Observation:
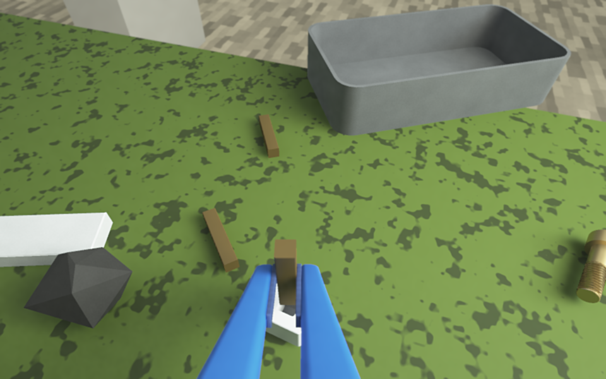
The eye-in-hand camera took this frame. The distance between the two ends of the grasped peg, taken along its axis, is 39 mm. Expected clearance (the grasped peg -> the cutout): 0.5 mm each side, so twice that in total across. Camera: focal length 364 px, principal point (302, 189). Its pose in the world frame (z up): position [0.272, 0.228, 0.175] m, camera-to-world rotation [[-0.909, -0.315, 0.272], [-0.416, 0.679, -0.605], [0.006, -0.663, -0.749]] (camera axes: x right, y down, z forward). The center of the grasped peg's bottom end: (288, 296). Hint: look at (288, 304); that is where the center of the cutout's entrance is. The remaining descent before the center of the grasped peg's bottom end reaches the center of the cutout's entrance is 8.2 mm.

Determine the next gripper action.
Twist the grasped peg 24.6 deg clockwise, as seen from its top. Then slide it straight in.
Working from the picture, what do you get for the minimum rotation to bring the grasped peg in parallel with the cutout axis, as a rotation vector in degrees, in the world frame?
[0, 0, 0]
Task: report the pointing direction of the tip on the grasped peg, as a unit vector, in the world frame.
[-0.01, 0.00, -1.00]
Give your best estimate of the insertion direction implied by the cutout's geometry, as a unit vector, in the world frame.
[0.00, 0.00, -1.00]
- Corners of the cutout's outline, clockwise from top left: (284, 292), (301, 300), (293, 317), (275, 309)
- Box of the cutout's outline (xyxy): [275, 292, 301, 317]
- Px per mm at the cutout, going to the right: 2.2
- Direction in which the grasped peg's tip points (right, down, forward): [0.00, 0.67, 0.75]
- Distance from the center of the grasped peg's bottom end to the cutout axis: 0 mm
